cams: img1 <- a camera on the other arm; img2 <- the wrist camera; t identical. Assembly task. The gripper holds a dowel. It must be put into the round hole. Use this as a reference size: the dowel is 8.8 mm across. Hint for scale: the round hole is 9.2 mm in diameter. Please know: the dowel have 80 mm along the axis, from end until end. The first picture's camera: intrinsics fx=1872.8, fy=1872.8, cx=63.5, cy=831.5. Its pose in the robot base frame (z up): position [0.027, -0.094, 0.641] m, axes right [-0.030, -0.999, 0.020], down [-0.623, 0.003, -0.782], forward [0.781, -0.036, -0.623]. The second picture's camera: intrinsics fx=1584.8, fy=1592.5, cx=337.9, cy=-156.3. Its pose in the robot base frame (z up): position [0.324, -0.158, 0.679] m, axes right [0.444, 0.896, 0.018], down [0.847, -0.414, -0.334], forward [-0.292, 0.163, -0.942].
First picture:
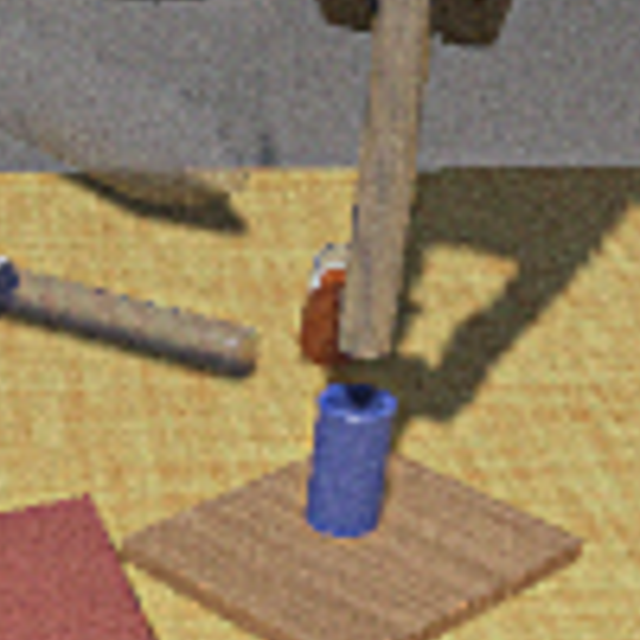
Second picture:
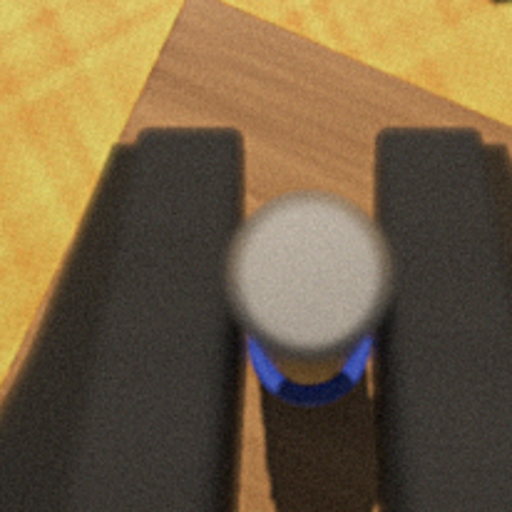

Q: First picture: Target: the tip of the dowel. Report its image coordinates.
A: (363, 350)

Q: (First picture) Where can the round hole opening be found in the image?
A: (357, 399)

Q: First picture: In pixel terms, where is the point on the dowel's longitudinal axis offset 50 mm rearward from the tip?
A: (403, 34)

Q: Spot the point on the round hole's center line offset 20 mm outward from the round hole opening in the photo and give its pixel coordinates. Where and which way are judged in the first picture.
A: (371, 285)

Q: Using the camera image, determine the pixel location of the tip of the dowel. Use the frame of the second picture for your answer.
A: (309, 337)

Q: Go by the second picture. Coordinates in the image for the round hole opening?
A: (309, 340)

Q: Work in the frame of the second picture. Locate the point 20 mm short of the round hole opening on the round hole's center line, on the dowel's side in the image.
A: (309, 332)

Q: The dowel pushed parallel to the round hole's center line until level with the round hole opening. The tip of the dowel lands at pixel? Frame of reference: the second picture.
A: (309, 341)

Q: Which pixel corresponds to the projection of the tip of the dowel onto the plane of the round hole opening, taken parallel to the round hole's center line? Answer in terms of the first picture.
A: (357, 399)
